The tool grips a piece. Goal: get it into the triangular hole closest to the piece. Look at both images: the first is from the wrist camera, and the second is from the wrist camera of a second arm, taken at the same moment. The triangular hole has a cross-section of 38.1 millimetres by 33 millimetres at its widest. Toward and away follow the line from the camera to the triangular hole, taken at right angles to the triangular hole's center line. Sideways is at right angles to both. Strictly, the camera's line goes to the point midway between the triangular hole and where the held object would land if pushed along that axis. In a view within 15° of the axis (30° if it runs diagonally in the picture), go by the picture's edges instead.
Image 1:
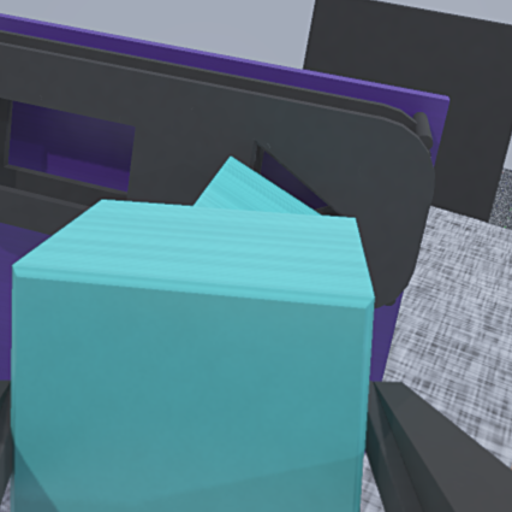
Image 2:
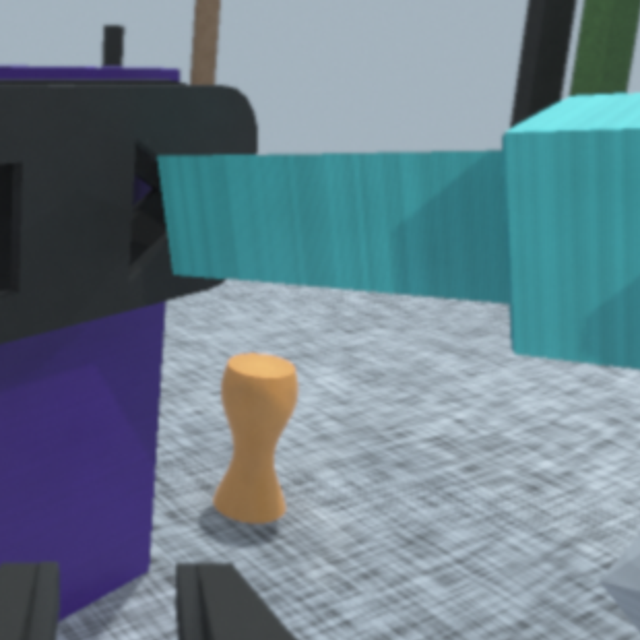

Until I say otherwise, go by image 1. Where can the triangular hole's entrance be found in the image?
[280, 208]
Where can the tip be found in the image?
[259, 211]
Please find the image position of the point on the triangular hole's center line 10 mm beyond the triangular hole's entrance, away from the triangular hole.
[275, 219]
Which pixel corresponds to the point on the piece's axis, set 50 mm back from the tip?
[243, 260]
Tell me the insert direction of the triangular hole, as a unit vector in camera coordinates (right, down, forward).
[0.25, -0.22, 0.94]
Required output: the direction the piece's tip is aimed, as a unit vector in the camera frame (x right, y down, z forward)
[0.15, -0.10, 0.98]
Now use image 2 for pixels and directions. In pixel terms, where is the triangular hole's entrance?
[161, 207]
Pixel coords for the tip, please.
[186, 207]
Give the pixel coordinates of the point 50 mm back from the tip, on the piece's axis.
[355, 212]
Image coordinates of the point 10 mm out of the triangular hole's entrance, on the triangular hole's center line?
[187, 213]
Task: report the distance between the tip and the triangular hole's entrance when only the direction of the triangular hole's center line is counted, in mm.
14 mm
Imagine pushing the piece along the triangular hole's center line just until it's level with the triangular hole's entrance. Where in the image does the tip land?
[149, 199]
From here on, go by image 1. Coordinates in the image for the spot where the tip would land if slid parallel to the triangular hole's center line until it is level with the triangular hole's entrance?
[266, 196]
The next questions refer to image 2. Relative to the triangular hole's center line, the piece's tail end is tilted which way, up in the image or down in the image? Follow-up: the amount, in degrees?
up, 9 degrees
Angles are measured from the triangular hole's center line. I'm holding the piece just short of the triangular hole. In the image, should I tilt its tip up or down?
Up
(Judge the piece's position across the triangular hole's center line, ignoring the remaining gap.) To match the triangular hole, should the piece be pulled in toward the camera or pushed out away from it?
Pushed out
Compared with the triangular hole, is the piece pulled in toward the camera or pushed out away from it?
Pulled in
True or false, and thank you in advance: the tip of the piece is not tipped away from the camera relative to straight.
True
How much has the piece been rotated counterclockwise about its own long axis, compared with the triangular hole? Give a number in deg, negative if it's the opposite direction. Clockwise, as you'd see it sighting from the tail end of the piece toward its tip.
8
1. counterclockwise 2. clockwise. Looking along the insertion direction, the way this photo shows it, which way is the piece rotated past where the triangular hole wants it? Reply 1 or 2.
1
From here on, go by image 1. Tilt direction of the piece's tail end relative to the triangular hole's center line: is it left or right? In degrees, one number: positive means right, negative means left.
2
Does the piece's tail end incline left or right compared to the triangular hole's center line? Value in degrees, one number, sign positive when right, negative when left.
2
